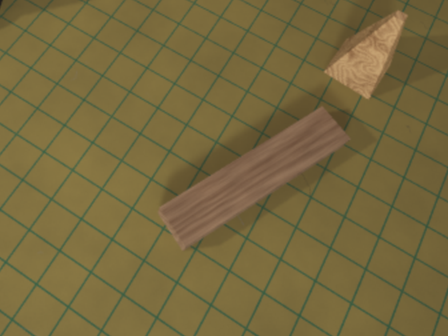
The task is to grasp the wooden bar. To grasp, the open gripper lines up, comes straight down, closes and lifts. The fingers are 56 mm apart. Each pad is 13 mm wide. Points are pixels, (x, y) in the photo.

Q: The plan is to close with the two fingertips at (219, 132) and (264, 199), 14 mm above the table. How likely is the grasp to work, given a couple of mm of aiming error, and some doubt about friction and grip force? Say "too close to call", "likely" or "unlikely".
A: too close to call
